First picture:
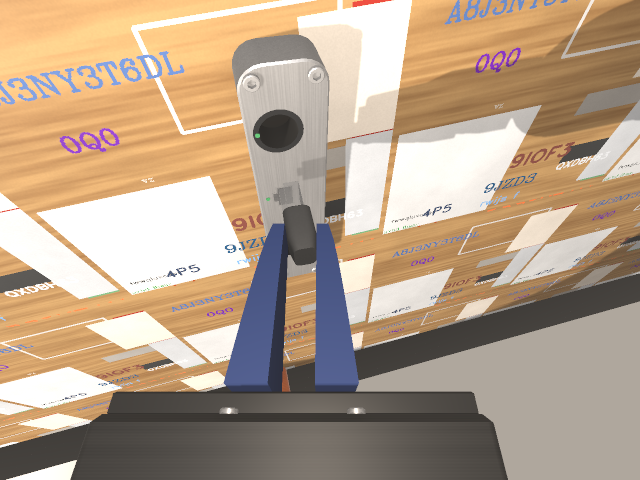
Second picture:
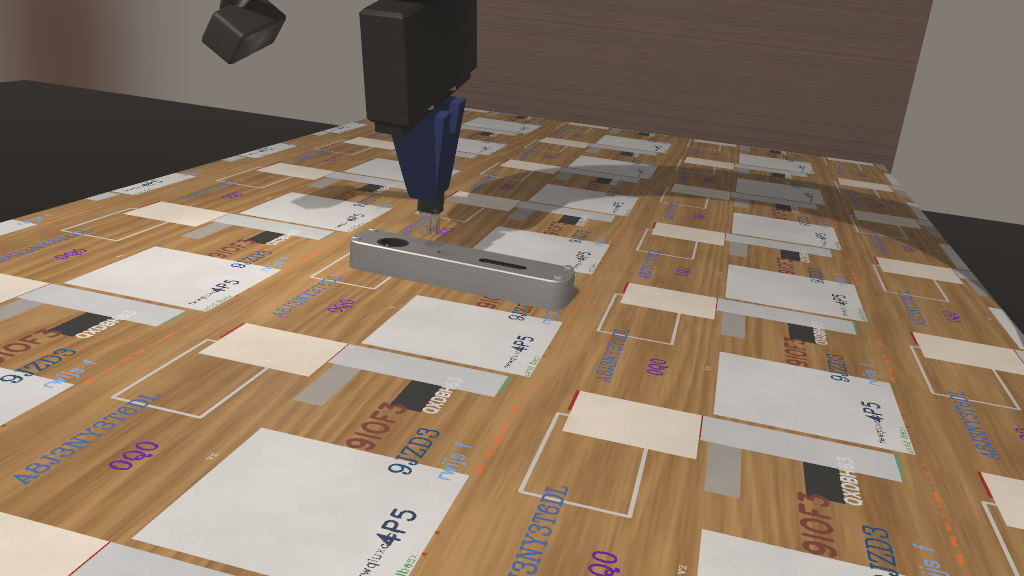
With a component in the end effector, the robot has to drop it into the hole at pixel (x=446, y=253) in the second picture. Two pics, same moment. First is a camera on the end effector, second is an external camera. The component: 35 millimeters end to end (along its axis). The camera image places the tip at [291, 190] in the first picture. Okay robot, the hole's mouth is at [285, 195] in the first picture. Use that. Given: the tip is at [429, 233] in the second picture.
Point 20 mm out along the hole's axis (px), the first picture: [293, 227]
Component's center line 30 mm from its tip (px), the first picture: [303, 245]
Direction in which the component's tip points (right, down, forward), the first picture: [-0.20, -0.80, 0.56]
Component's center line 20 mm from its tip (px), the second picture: [430, 203]
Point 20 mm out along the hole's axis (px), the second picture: [449, 222]
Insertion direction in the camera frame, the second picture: [-0.10, 0.94, 0.33]
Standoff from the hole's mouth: 10.1 mm
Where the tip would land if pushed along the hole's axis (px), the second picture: [428, 248]
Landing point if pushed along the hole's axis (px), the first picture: [287, 174]
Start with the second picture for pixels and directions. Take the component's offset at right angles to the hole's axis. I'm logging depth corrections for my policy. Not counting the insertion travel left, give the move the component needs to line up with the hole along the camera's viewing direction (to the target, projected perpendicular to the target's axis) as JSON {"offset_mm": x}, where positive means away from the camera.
{"offset_mm": -6.8}
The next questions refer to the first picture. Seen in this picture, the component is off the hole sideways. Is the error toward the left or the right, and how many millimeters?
Toward the right, 3.3 mm
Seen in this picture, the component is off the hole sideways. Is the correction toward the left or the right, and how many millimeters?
Toward the left, 3.3 mm
